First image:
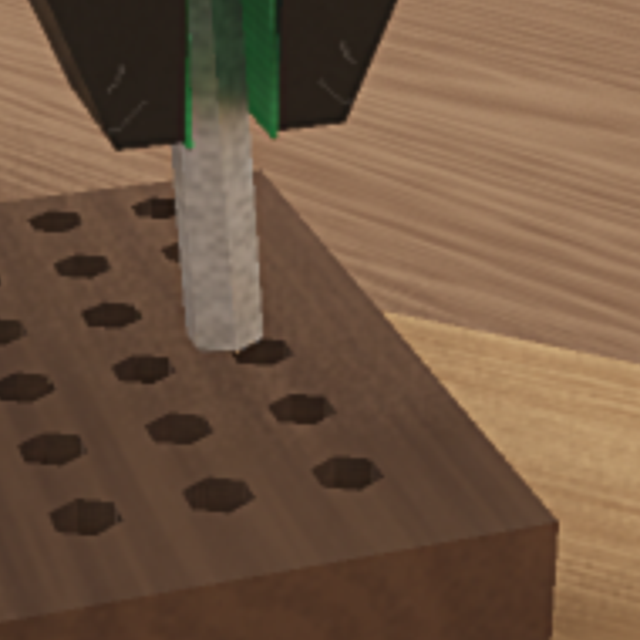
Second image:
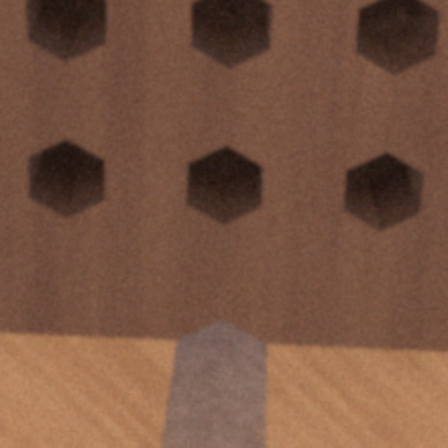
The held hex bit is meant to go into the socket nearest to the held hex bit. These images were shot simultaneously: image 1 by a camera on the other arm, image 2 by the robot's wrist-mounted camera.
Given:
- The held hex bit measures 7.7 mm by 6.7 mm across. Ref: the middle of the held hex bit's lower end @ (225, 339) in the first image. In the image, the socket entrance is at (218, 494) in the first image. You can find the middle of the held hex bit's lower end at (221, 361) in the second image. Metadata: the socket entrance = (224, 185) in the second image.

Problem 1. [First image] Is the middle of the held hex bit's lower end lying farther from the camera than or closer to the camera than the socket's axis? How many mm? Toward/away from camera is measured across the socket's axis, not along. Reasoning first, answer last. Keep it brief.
The first image: tip at (225, 339), socket at (218, 494)
The second image: tip at (221, 361), socket at (224, 185)
Let g be the gap along the axis, d the offset away from the first image's camera, and s the offset to the right in the first image
s ≈ 1.1 mm
In the first image it looks 15.2 mm out along the axis: 0.87 g + 0.5 d = 15.2
In the second image it looks 12.9 mm out along the axis: 0.47 g - 0.84 d + 0.26 s = 12.9
Solving: g = 19.8 mm, d = -4.0 mm
Answer: closer, 4.0 mm

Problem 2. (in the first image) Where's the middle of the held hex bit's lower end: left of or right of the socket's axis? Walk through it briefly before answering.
Tip at (225, 339), socket at (218, 494)
Gap along the axis ≈ 19.8 mm
Pushed straight in, it lands at (229, 513)
Its miss has a component of 10.7 px right
Scale that way ≈ 9.69 px/mm
Offset = 10.7 / 9.69 = 1.1 mm
Answer: right

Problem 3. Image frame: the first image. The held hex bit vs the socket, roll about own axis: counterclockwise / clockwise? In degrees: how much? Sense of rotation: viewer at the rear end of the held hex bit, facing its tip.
0 deg
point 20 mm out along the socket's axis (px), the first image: (213, 320)
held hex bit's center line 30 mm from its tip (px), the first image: (202, 40)
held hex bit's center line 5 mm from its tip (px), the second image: (217, 404)
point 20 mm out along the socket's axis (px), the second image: (223, 317)
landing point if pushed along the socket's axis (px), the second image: (223, 225)

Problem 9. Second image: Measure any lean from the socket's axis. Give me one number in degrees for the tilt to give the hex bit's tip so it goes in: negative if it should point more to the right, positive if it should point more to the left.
+2°
